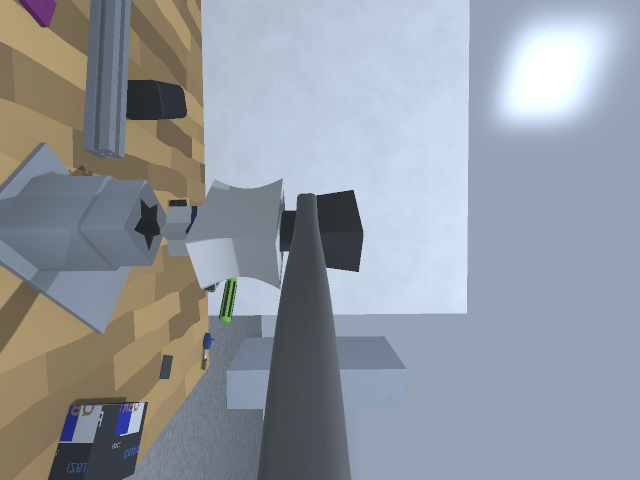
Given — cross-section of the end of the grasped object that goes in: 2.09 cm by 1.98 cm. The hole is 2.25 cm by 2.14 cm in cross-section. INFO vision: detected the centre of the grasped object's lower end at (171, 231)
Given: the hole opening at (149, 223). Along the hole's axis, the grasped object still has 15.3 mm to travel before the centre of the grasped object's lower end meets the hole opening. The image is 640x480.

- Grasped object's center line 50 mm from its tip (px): (286, 229)
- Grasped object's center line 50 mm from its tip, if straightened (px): (286, 229)

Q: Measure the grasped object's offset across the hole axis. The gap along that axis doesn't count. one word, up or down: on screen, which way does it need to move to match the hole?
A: up

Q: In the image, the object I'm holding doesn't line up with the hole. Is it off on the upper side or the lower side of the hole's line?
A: lower
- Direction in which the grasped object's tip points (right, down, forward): [-1.00, 0.01, 0.01]
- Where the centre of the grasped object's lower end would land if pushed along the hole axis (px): (135, 231)

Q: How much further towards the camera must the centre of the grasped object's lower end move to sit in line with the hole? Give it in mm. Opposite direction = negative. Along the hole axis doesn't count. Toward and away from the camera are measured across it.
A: -11.4

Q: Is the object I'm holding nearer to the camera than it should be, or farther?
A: It's nearer than it should be.

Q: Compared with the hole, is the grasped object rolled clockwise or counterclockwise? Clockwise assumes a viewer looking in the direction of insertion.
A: Clockwise

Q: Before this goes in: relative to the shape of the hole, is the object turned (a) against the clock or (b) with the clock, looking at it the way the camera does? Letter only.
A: b
